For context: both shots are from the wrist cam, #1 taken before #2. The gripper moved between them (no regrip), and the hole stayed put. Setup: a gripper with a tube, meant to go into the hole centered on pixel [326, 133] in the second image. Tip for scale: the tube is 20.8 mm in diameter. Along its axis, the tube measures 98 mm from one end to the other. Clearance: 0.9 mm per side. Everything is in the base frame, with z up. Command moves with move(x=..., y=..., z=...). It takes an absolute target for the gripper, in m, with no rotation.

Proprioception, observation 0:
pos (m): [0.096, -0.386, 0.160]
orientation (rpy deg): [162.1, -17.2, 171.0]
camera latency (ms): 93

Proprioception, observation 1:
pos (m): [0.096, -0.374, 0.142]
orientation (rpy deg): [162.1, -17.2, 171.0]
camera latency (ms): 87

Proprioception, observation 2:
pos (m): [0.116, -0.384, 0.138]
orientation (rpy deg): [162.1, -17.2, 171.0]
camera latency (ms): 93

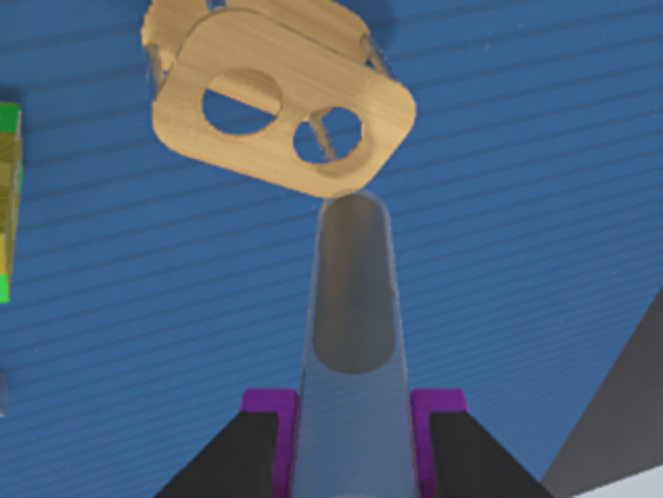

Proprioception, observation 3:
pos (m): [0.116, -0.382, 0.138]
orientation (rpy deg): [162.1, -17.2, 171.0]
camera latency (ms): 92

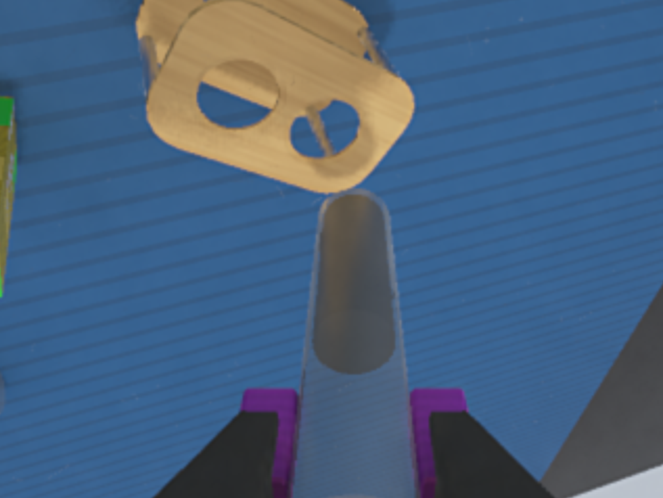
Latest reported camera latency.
92 ms
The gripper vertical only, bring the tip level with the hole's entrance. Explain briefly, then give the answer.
Now at [0.116, -0.382, 0.138]
Move by [0.000, 0.000, -0.026]
x: 0.116 + 0.000 = 0.116
y: -0.382 + 0.000 = -0.382
z: 0.138 - 0.026 = 0.112
Answer: move(x=0.116, y=-0.382, z=0.112)
